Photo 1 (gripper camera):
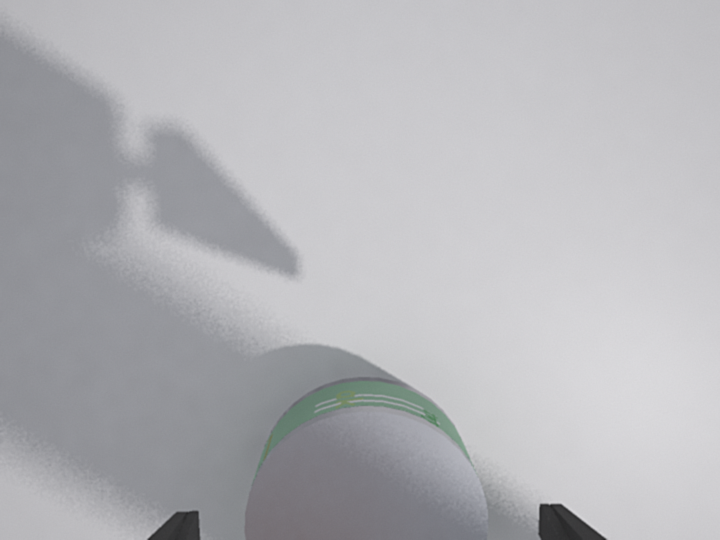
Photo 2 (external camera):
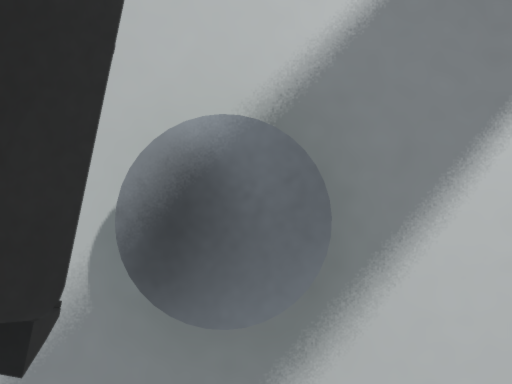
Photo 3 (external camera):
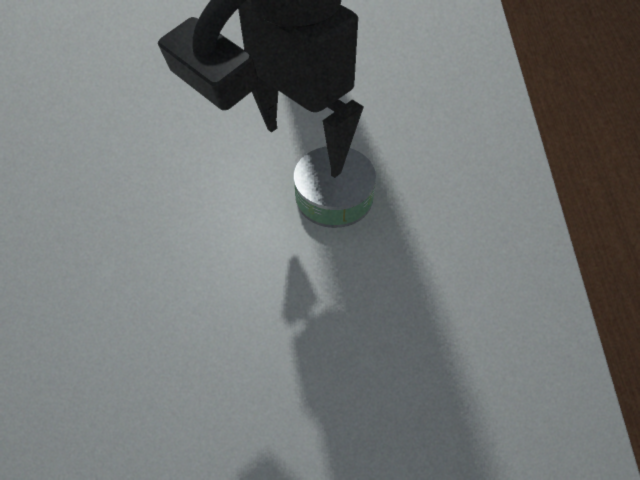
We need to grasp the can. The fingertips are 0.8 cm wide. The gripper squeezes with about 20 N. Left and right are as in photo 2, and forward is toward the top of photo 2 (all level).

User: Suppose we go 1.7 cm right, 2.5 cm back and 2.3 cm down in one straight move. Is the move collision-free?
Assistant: Yes.
